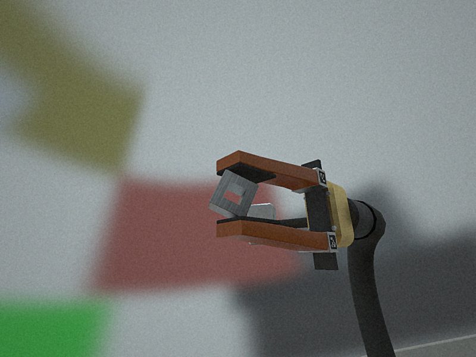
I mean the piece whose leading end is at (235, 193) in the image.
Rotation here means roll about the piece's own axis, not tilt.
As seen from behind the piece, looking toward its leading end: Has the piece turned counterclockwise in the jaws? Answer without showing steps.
Yes

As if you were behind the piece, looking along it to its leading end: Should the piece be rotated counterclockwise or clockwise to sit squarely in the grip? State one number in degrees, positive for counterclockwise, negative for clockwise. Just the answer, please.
-26
